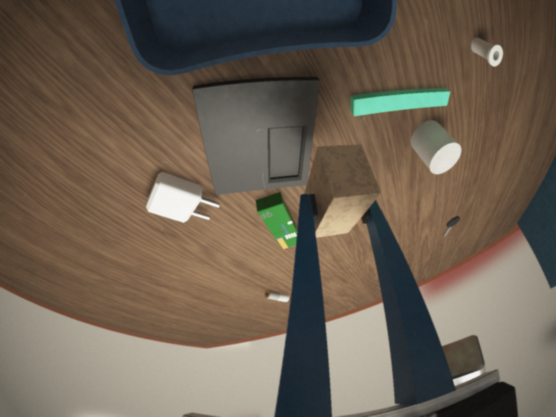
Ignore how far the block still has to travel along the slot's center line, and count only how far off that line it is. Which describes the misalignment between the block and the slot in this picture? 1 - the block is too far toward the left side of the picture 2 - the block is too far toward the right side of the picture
2
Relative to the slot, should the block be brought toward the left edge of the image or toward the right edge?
It should be brought toward the left edge.
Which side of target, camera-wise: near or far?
Near.
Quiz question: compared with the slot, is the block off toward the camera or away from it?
Toward it
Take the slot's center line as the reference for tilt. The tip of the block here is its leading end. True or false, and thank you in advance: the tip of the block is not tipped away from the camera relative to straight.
True
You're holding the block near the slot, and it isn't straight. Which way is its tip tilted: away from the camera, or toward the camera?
toward
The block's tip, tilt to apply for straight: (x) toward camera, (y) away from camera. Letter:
y
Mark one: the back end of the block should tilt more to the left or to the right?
right
